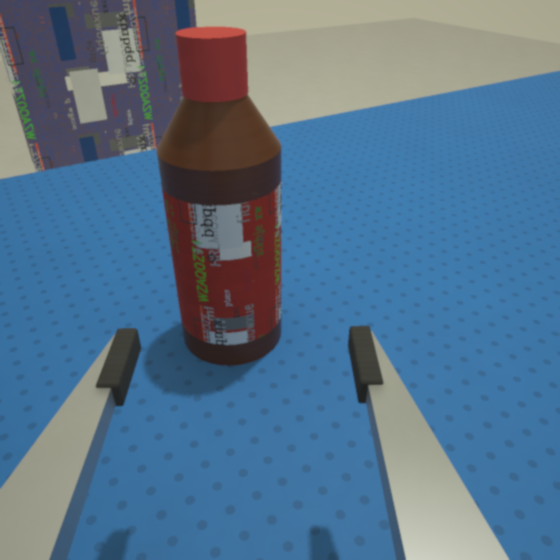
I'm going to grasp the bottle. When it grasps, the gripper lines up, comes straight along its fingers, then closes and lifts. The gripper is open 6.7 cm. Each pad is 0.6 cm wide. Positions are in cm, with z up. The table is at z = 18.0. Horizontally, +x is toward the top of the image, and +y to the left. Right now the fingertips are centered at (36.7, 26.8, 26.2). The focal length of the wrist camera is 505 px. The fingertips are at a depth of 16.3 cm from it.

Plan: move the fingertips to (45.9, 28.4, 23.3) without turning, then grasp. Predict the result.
It's held firmly, and lifts cleanly.

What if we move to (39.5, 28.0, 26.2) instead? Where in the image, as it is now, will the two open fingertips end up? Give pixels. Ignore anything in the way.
(123, 287) and (306, 285)

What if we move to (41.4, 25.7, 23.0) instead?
(201, 322) and (354, 320)

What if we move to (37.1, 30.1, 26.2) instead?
(41, 329) and (245, 327)

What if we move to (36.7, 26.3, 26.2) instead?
(153, 338) and (361, 335)

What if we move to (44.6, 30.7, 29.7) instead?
(73, 145) and (237, 144)

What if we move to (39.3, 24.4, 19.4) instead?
(231, 415) and (383, 414)
